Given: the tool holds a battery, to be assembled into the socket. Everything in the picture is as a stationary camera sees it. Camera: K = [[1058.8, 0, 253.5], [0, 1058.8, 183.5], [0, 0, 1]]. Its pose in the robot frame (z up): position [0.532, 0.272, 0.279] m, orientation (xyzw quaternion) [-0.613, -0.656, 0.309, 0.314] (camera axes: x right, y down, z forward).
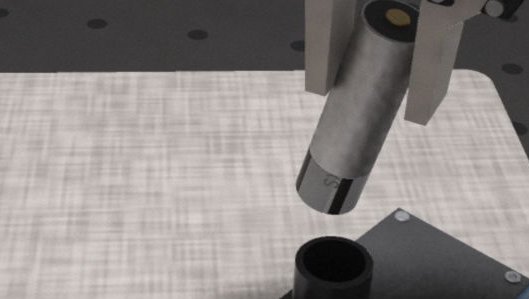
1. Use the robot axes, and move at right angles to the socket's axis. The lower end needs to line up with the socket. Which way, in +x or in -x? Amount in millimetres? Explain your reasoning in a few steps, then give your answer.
Move right ≈ 4.9 mm, along [0.07, 1.00, 0.00]
Move away from the camera ≈ -2.6 mm, along [-1.00, 0.07, 0.00]
x: 4.9 × 0.07 + -2.6 × -1.0 = 2.9 mm
Final answer: 2.9 mm +x
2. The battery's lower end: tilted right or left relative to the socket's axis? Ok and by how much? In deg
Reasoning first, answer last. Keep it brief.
Lower end at (326, 191)
50 mm back along its center line: (374, 74)
If it were straight, that would be at (339, 58)
The difference has a component of 36.5 px right
At about 3.42 px/mm, that's 36.5 / 3.42 = 10.7 mm
Its top leans asin(10.7 / 50) = 12° that way, so its lower end points left
Final answer: 12° left
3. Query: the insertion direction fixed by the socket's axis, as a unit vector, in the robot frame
[0.00, 0.00, -1.00]
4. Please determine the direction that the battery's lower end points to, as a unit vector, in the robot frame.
[-0.11, -0.21, -0.97]
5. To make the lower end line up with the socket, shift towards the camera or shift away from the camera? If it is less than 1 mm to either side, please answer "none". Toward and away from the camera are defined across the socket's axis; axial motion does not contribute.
towards
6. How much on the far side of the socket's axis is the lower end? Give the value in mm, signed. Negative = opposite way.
2.6
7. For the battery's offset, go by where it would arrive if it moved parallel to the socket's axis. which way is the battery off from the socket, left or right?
left
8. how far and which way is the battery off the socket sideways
4.9 mm left
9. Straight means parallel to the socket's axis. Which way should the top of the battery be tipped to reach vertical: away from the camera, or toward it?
away
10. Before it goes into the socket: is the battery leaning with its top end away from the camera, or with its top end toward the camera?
toward
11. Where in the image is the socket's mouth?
(334, 260)
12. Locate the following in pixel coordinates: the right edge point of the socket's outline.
(366, 264)
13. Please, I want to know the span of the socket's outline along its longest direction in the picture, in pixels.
64
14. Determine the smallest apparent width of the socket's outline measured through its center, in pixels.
42
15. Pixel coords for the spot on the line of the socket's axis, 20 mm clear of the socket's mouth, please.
(339, 215)
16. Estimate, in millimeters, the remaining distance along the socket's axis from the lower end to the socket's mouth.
27.0 mm
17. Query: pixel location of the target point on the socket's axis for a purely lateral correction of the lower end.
(341, 198)
